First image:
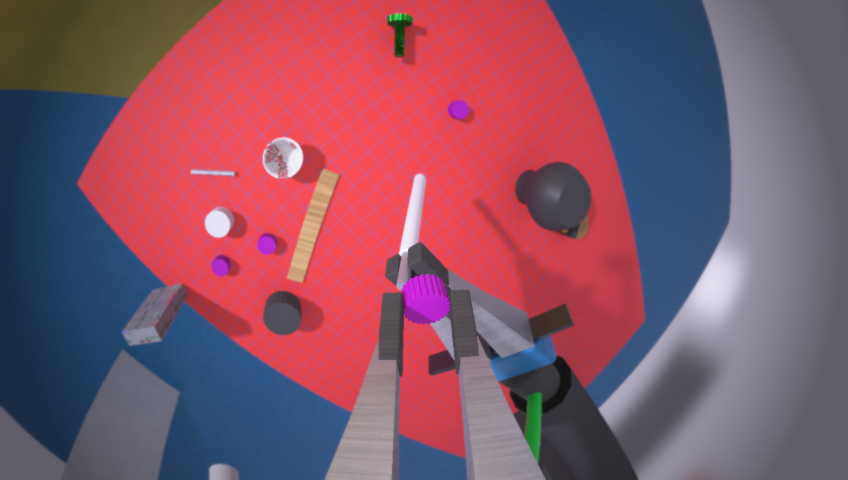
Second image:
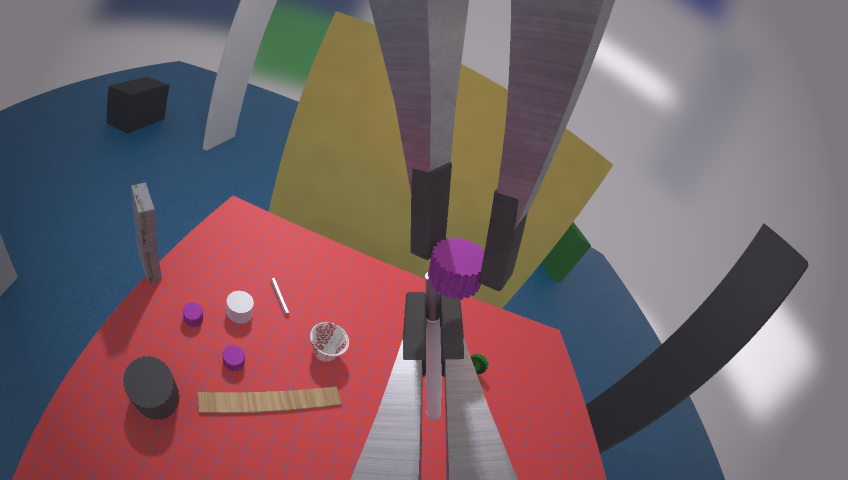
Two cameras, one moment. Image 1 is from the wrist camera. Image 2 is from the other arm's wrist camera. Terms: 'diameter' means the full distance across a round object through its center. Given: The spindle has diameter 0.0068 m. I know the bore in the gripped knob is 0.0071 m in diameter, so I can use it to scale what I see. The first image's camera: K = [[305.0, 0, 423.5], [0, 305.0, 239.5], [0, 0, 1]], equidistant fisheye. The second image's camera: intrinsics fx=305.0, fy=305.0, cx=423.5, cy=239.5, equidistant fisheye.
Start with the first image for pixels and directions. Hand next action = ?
Swing the gripped knob's tail end 12 deg left, pivoting on its leading end. Move the gripped knob 1.08 cm left and 0.16 cm away from the camera. Then push it straight on.
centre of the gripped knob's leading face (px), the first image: x=423, y=290
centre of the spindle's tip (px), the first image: x=402, y=286
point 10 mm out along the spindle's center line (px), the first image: x=400, y=300
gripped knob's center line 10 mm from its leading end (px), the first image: x=426, y=304
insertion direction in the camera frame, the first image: [0.06, -0.59, 0.81]
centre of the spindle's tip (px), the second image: x=432, y=275
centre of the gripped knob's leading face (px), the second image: x=454, y=279
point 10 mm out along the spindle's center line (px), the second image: x=432, y=257
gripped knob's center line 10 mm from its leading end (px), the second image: x=459, y=261
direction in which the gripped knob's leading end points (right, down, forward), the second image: [-0.14, 0.78, 0.62]
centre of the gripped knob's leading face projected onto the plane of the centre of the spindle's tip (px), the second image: x=454, y=283
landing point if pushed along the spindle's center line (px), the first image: x=423, y=286
